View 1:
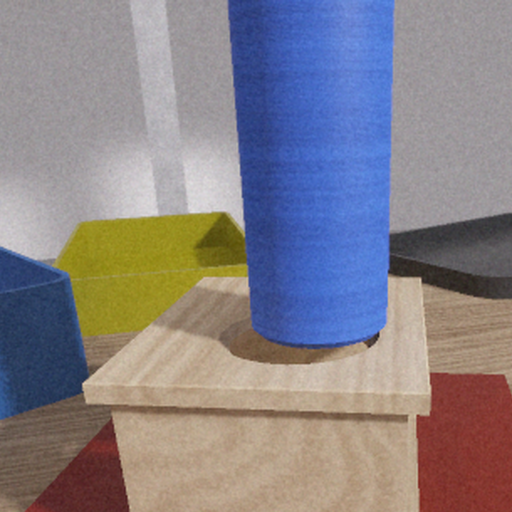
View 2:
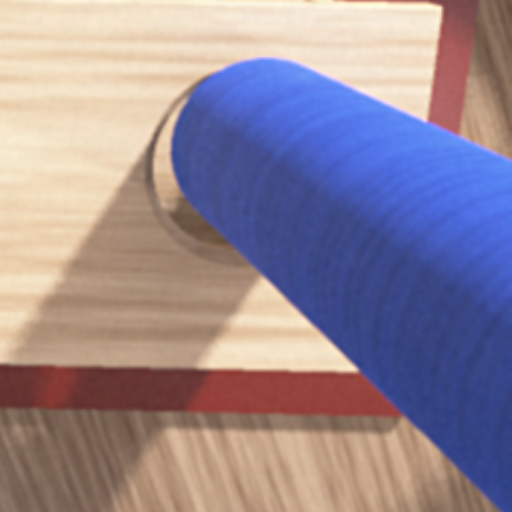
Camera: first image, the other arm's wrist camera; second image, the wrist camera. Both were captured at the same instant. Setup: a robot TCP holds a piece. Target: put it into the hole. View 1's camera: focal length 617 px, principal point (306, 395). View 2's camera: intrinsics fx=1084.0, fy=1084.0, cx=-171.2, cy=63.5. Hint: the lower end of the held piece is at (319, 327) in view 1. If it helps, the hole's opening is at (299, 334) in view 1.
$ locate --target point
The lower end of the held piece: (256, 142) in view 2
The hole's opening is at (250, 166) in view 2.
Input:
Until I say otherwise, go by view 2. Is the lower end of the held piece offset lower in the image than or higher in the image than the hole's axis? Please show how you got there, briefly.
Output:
Tip at (256, 142), hole at (250, 166)
Gap along the axis ≈ 1.5 mm
Pushed straight in, it lands at (252, 140)
Its miss has a component of 26.4 px up in the image
Scale that way ≈ 6.09 px/mm
Offset = 26.4 / 6.09 = 4.3 mm
Answer: Higher
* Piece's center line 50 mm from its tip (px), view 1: (312, 53)
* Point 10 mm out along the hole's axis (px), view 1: (297, 287)
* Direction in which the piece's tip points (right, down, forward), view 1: [0.03, 0.90, 0.43]
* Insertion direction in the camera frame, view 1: [0.03, 0.90, 0.43]
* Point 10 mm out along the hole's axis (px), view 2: (275, 186)
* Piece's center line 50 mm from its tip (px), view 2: (428, 262)
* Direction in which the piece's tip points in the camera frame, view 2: [0.00, -0.20, 0.98]
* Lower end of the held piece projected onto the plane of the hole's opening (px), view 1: (319, 334)
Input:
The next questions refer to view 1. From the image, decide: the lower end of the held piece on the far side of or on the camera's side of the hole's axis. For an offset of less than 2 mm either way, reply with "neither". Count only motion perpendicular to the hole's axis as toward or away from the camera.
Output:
neither
